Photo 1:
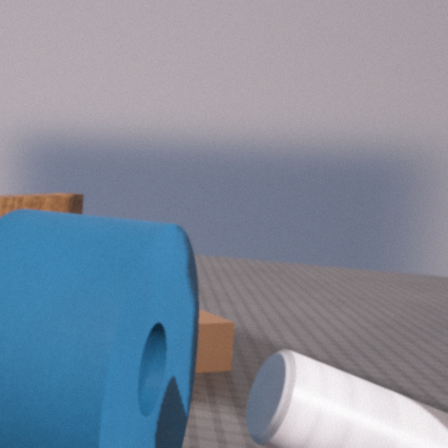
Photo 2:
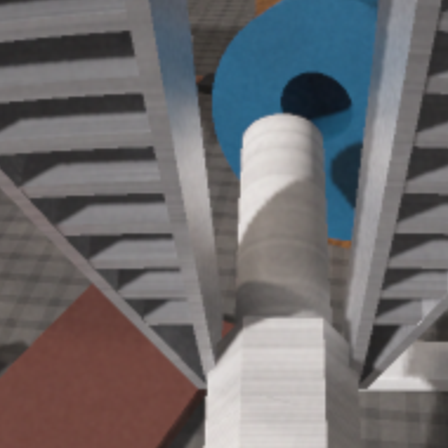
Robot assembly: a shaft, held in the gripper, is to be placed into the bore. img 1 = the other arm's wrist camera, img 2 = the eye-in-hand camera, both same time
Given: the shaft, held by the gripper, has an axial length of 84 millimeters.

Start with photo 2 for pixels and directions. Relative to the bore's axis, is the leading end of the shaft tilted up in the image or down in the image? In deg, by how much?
19 degrees up

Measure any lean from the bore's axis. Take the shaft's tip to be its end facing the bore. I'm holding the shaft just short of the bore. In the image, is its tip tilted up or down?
Up

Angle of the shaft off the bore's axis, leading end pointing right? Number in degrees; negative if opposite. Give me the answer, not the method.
-19

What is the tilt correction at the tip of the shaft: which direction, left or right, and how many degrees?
Right, 19°

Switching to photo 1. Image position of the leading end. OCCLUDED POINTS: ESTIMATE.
(265, 393)

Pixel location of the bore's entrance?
(153, 368)

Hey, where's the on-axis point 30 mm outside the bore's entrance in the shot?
(325, 407)

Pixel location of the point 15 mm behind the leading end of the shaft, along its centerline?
(349, 428)

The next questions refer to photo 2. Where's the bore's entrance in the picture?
(316, 107)

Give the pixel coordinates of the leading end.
(282, 139)

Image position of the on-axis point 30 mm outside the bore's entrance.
(270, 161)

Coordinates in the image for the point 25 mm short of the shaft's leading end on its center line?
(282, 229)

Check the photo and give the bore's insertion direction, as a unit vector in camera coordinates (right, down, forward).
[0.35, -0.64, 0.68]

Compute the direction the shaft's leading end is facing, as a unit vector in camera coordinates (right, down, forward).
[0.00, -0.88, 0.47]

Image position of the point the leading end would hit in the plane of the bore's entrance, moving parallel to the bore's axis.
(313, 104)

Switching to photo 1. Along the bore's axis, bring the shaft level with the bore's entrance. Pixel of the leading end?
(151, 367)

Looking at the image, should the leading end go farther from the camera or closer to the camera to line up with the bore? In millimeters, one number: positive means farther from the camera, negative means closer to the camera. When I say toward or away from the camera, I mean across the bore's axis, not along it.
+1.0
